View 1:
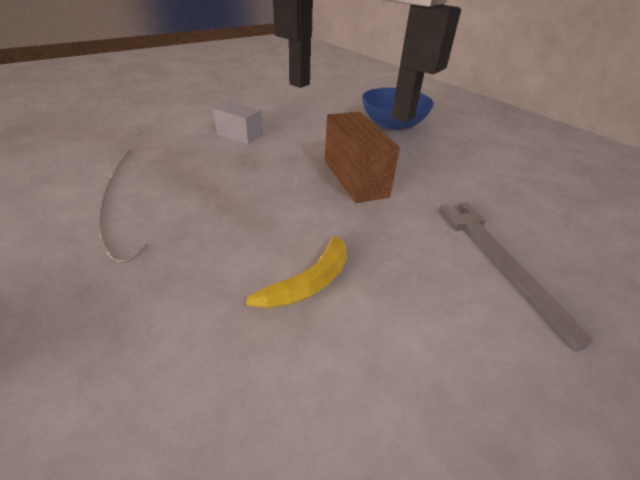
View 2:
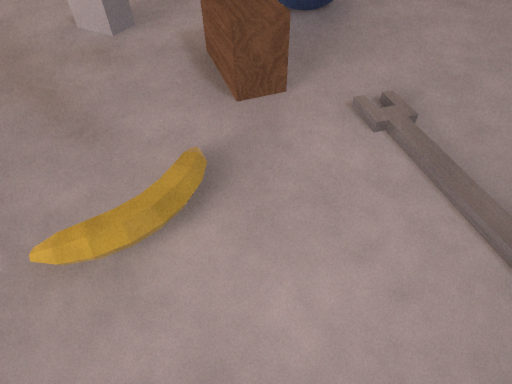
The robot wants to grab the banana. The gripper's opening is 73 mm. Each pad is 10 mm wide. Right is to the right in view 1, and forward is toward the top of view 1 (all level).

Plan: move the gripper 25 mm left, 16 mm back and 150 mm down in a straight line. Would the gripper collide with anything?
No.
